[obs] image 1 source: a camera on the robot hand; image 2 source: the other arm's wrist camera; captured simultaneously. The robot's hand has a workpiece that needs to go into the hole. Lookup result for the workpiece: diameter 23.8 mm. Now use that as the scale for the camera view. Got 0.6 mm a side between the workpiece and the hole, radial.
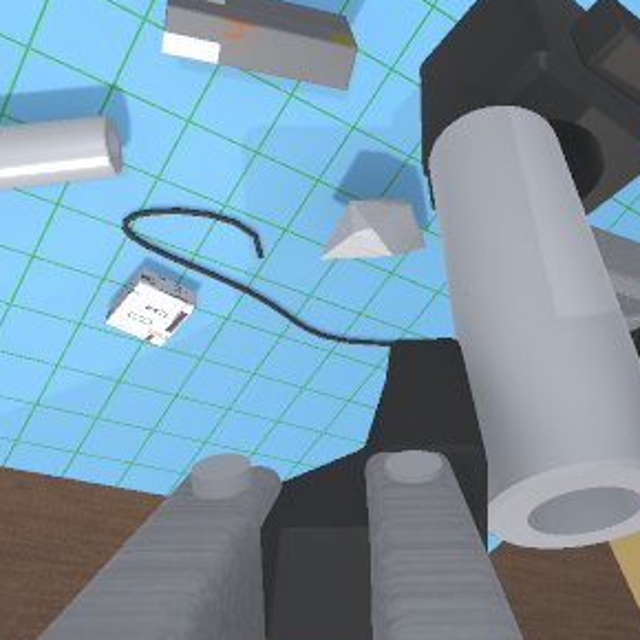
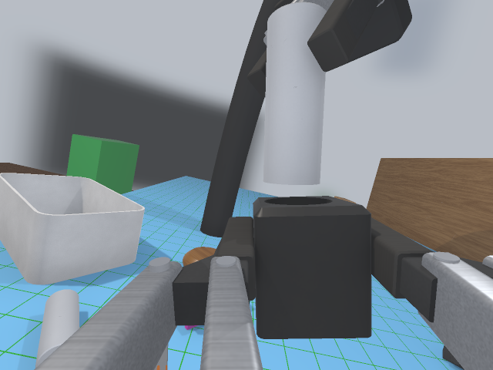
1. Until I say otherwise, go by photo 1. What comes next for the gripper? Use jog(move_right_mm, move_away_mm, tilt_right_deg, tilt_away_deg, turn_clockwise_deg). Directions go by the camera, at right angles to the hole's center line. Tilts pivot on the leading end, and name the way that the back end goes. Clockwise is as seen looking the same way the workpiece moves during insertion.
jog(8.4, 10.4, -4, -1, 0)
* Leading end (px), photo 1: x=493, y=160
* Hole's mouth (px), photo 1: x=541, y=170
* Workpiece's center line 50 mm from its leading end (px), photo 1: x=556, y=400
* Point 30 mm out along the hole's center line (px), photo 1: x=565, y=286
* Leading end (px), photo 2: x=291, y=182
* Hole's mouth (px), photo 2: x=297, y=200
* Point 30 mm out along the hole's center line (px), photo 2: x=295, y=119
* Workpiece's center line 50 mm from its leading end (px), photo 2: x=295, y=59
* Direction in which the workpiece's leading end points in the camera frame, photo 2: [-0.02, 0.99, 0.11]
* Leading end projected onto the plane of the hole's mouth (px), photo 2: x=291, y=197
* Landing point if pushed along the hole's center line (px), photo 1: x=490, y=138
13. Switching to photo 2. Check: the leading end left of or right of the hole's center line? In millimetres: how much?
Left, 2.3 mm
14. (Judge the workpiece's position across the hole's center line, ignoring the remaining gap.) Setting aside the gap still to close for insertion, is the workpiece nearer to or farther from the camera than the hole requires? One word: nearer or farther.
farther
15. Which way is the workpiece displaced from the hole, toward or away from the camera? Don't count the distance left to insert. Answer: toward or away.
away
